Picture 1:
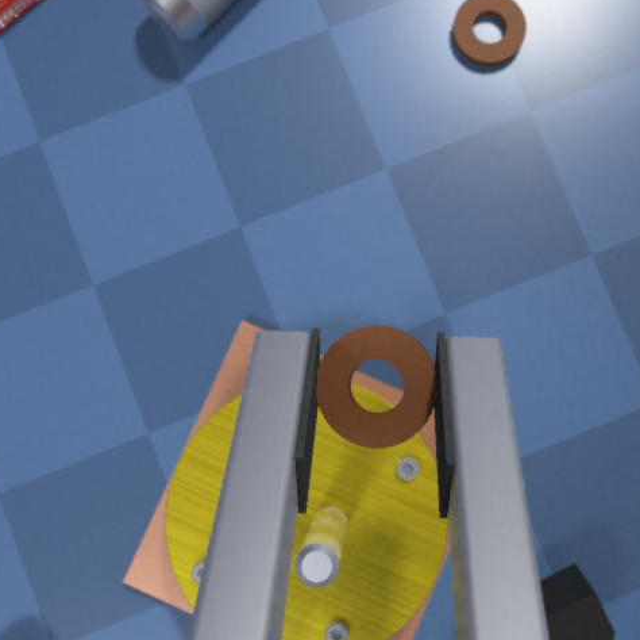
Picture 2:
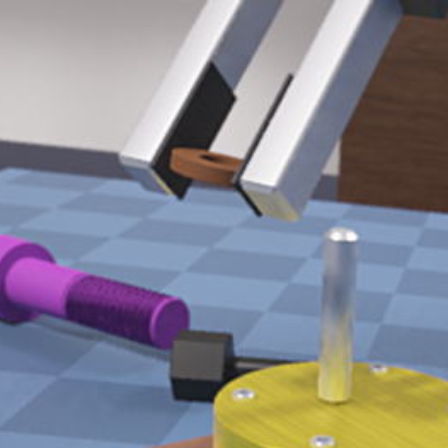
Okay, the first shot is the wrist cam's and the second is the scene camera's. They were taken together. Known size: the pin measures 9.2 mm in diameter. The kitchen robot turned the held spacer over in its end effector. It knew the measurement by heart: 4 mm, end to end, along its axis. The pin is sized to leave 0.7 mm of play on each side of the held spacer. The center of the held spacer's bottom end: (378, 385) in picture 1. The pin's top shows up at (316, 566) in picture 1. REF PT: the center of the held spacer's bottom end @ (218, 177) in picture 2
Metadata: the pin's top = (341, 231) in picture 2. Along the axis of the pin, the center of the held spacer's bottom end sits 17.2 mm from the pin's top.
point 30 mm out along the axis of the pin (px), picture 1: (303, 608)
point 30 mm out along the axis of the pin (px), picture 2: (346, 120)
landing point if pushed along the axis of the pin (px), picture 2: (218, 245)
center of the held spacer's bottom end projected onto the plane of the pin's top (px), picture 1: (378, 384)
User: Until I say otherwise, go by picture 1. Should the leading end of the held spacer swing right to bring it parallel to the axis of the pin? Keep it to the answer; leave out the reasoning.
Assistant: no
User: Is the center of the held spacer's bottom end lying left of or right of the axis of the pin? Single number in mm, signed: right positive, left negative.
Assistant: 13
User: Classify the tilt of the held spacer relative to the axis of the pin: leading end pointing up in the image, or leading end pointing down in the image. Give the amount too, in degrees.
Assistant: 6 degrees up
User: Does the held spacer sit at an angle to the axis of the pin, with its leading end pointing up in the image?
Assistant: yes
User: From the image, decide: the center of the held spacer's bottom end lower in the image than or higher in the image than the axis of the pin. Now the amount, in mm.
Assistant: 38 mm higher
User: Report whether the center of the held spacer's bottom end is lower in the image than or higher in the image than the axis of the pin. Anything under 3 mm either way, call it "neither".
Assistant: higher
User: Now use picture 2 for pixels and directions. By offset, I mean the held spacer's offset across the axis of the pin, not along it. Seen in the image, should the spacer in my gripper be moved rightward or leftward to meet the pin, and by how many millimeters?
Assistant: Rightward, 32 mm
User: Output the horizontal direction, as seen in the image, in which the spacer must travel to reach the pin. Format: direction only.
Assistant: right
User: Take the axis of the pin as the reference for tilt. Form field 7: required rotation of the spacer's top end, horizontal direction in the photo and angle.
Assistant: Left, 8°
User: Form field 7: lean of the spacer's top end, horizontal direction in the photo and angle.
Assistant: Right, 8°
